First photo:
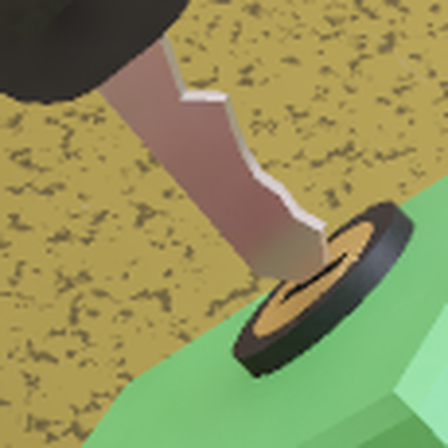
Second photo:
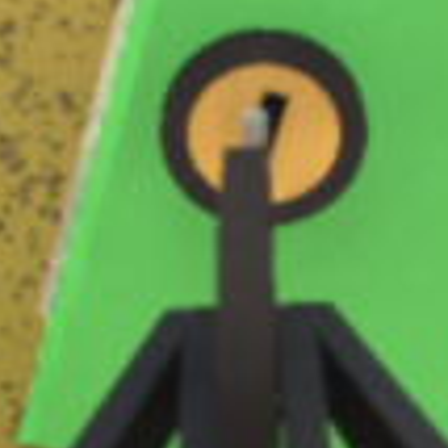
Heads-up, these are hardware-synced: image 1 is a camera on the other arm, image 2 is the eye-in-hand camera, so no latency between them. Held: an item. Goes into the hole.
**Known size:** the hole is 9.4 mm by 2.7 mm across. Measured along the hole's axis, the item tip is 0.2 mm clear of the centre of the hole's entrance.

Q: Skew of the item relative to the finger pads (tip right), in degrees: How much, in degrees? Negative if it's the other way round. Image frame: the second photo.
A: 2.2

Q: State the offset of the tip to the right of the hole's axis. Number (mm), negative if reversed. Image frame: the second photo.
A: -1

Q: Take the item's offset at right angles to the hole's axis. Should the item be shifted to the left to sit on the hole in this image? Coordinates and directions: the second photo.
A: No

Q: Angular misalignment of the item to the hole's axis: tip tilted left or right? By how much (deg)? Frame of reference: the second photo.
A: right, 1.5°

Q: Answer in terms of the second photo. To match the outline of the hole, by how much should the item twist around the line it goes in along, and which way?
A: Clockwise, 18.1°.

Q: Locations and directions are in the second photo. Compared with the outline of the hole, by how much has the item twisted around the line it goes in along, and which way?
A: Anticlockwise, 18.1°.

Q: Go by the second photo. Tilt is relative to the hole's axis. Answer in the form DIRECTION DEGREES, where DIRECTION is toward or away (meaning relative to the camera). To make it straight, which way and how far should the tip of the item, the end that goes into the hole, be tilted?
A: toward 3.1

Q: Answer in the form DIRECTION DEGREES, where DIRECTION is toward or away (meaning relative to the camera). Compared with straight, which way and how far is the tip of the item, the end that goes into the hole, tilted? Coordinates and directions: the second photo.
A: away 3.1

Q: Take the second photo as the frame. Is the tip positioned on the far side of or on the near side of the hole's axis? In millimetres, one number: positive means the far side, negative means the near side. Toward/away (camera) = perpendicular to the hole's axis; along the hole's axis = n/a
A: 0

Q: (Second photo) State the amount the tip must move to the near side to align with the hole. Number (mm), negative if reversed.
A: 0
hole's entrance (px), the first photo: [313, 279]
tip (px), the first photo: [316, 271]
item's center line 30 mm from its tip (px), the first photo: [104, 22]
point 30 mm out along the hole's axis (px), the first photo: [86, 43]
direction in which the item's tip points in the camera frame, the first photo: [0.65, 0.74, 0.19]
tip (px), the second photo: [256, 132]
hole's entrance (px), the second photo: [263, 135]
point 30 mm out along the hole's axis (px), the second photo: [274, 313]
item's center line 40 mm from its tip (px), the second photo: [252, 372]
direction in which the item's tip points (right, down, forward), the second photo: [0.03, -0.24, 0.97]
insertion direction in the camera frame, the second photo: [0.00, -0.29, 0.96]
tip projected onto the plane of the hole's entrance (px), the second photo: [256, 131]
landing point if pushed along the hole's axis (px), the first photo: [317, 273]
